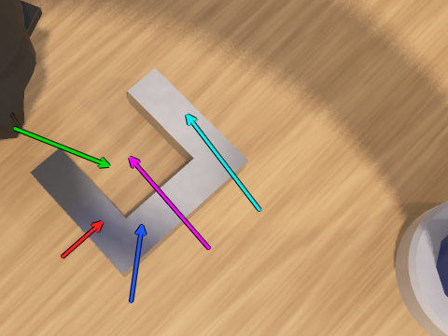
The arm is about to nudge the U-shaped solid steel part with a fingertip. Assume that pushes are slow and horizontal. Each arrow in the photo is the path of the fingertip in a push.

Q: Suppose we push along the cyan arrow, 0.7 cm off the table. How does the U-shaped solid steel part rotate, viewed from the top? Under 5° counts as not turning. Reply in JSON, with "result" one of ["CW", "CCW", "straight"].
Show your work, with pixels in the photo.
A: The push goes from (259, 209) to (187, 115).
In the photo, it goes mostly up.
The center of mass is at (148, 179).
The push's line passes right of the center of mass.
Pushing up, right of the center of mass, turns it counterclockwise.
Answer: {"result": "CCW"}
